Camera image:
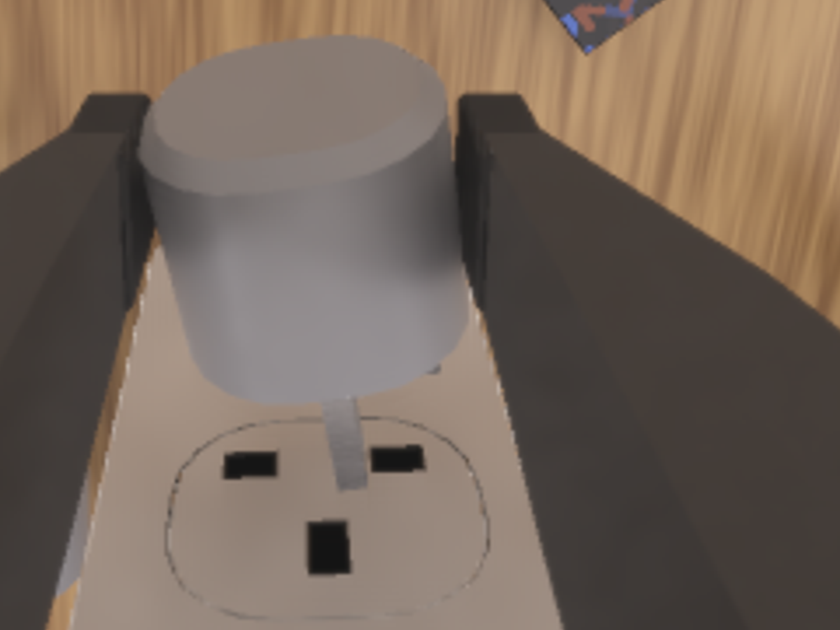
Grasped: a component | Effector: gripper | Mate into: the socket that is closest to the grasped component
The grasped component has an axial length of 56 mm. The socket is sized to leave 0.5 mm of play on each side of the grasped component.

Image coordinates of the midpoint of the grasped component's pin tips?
[349, 426]

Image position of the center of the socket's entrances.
[326, 507]

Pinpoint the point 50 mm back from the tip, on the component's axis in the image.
[294, 131]

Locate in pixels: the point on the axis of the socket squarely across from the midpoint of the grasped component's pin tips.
[324, 447]

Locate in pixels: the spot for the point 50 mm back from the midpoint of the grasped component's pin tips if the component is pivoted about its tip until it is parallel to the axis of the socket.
[340, 99]

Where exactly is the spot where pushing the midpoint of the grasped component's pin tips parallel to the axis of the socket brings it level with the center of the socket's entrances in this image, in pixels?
[350, 484]

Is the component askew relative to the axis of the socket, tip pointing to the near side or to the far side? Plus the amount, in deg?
far side, 8.7 deg

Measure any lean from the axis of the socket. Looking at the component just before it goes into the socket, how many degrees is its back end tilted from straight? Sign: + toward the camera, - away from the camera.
+8.7°

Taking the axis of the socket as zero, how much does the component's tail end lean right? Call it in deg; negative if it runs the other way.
-6.8

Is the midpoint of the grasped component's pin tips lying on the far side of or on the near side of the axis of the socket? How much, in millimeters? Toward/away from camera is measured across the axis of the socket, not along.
far side, 4 mm

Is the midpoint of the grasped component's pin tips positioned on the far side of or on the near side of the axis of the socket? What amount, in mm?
far side, 4 mm
